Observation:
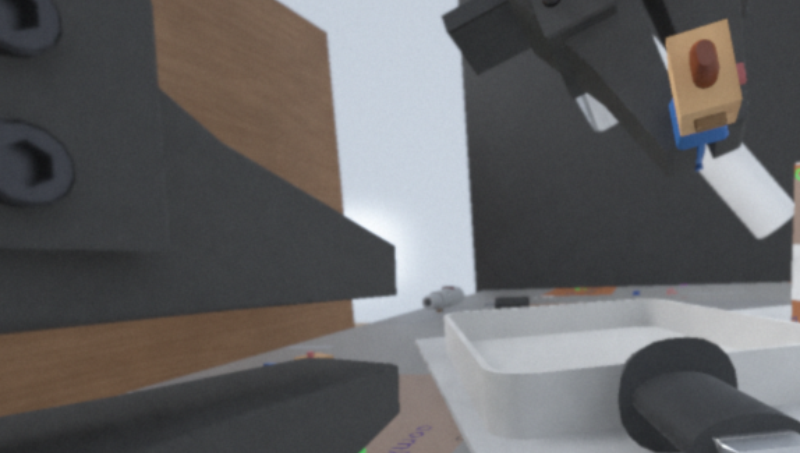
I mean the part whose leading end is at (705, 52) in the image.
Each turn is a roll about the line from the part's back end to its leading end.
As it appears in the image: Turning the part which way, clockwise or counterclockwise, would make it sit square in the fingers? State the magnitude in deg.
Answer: 10 degrees counterclockwise
